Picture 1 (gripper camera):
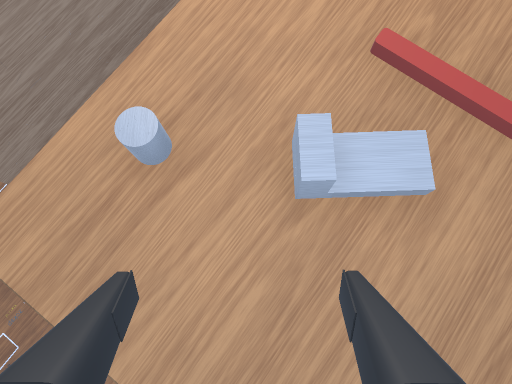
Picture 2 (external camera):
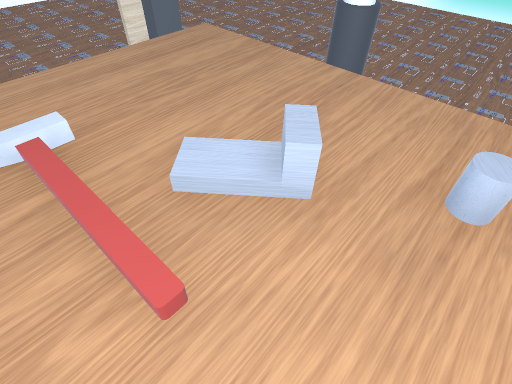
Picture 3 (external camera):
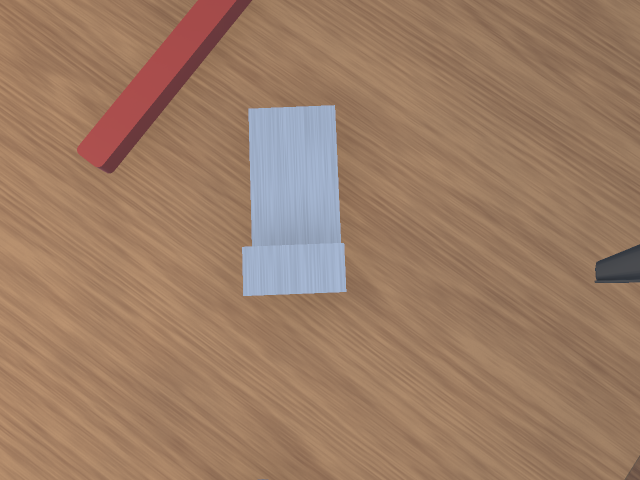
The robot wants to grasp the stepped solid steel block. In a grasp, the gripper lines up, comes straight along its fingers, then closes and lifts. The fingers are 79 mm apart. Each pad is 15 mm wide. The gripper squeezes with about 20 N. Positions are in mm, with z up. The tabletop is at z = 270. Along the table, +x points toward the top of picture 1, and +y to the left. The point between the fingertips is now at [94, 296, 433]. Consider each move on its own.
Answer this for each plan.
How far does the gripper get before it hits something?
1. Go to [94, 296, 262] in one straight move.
About 159 mm
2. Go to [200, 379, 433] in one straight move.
All the way
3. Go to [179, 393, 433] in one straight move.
All the way
